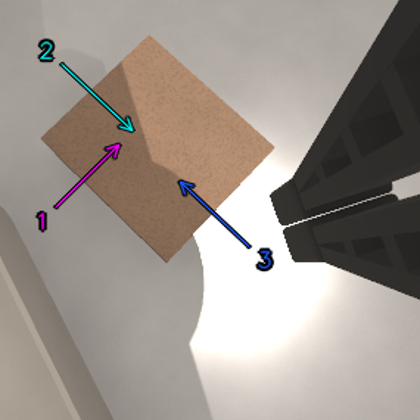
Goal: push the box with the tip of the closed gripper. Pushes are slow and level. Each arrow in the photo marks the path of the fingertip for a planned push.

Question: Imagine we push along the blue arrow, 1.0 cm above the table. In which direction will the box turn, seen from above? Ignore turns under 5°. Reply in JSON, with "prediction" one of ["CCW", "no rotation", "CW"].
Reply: {"prediction": "no rotation"}
